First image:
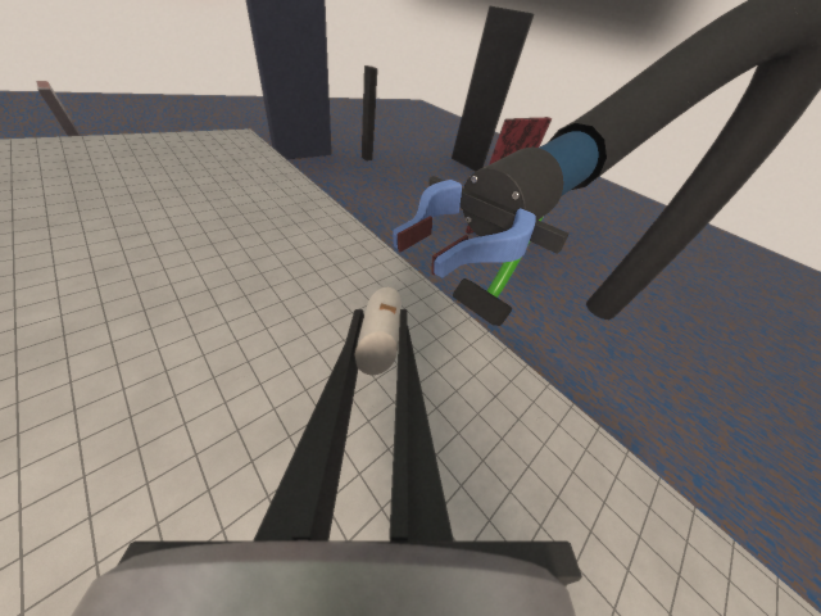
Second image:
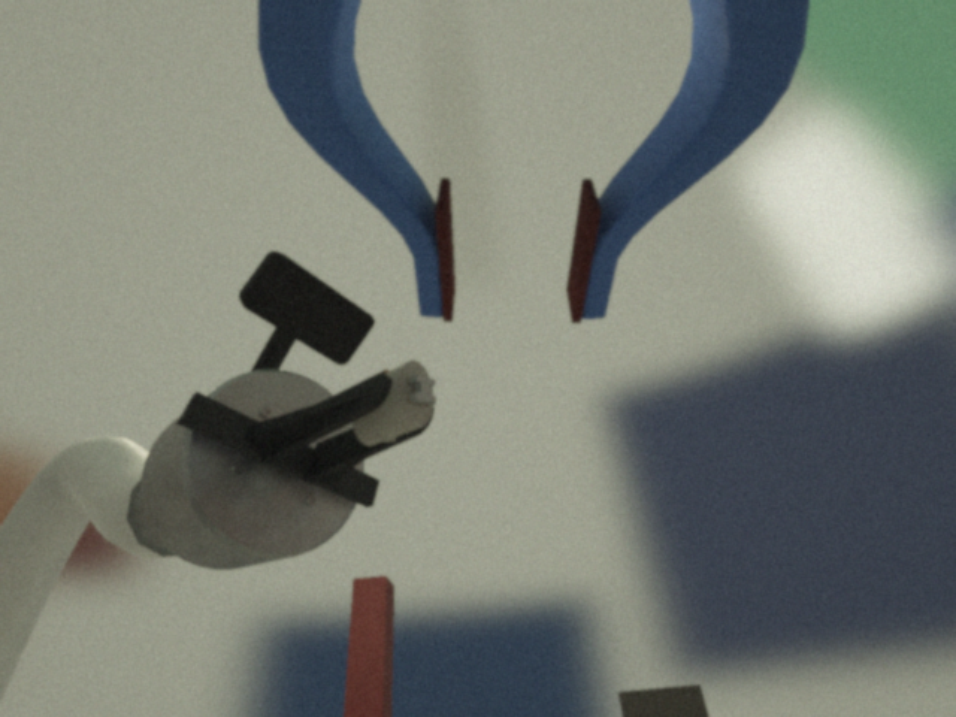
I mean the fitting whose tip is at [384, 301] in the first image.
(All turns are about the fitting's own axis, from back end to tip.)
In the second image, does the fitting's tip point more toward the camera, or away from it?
Toward
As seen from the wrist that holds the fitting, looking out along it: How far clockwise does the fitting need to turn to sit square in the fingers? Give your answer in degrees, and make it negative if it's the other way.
-19
